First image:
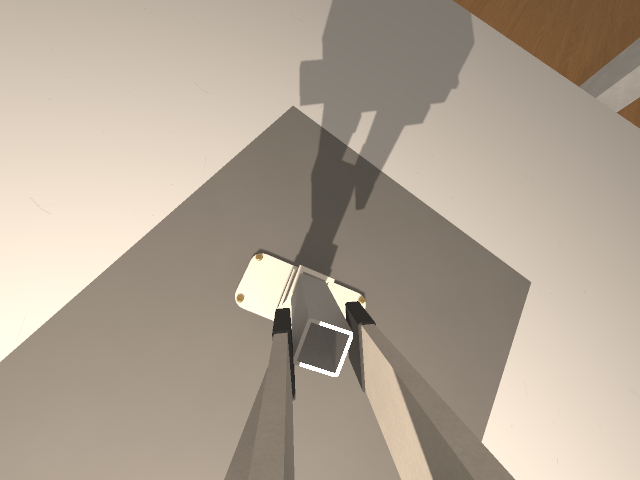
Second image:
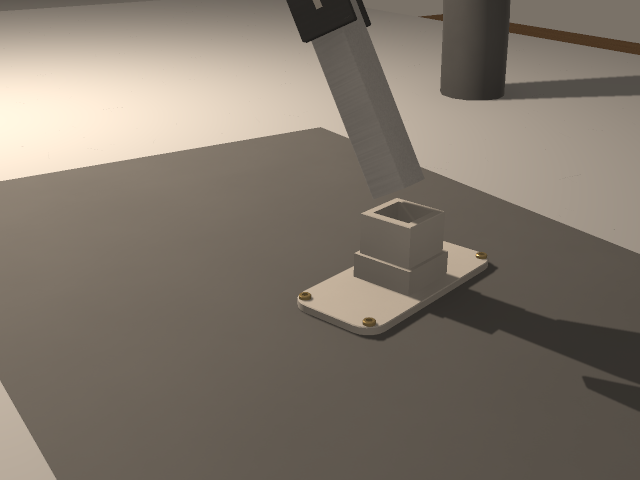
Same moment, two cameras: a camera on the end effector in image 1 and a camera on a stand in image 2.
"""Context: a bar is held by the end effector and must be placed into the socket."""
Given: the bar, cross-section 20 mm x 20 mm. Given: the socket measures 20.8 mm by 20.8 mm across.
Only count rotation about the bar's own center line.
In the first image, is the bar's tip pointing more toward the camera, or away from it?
away
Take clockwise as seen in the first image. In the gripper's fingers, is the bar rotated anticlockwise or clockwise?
clockwise
